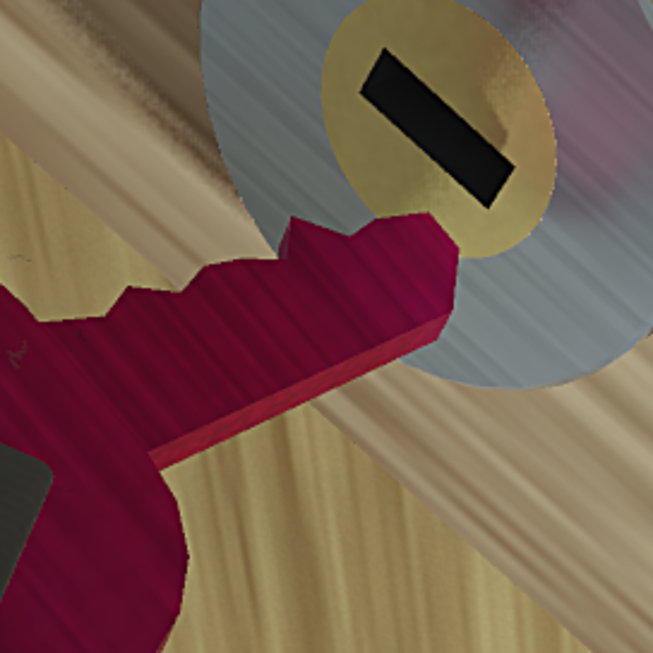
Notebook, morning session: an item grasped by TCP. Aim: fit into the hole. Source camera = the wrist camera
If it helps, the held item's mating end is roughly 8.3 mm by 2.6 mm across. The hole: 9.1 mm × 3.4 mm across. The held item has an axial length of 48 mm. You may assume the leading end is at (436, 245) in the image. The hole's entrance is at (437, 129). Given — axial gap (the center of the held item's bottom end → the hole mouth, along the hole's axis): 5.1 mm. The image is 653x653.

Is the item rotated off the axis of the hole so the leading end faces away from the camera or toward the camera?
Toward
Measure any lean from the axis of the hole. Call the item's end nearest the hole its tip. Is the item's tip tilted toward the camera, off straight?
Yes.
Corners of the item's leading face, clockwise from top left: (428, 211), (459, 248), (444, 278), (413, 242)
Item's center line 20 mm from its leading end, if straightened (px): (190, 397)
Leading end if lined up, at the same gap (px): (383, 158)
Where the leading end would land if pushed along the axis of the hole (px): (488, 213)
